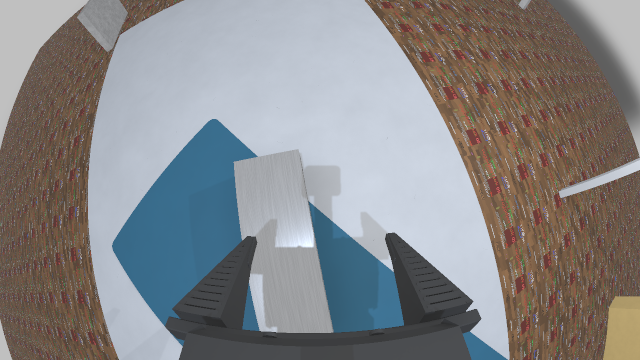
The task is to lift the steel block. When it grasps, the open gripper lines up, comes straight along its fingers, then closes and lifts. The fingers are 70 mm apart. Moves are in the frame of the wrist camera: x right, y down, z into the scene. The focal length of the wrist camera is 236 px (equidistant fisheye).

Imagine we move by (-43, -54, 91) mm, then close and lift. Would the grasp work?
No

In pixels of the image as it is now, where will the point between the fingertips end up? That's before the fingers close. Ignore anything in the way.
(274, 155)

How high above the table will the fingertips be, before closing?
29 mm
